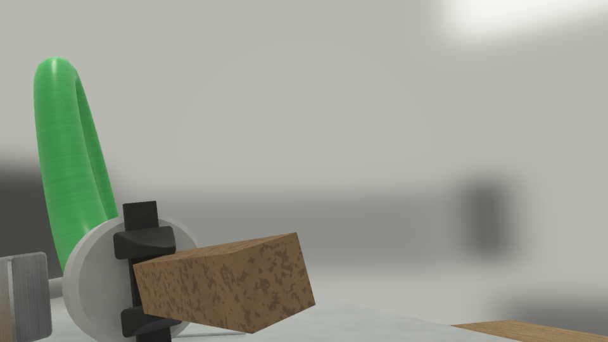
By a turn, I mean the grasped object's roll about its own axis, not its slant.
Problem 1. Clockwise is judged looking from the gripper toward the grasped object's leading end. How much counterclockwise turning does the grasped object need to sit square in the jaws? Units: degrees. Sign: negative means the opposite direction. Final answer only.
7

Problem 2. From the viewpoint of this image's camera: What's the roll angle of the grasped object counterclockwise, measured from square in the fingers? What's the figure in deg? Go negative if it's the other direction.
7

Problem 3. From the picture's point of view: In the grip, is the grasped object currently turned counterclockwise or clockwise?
Counterclockwise
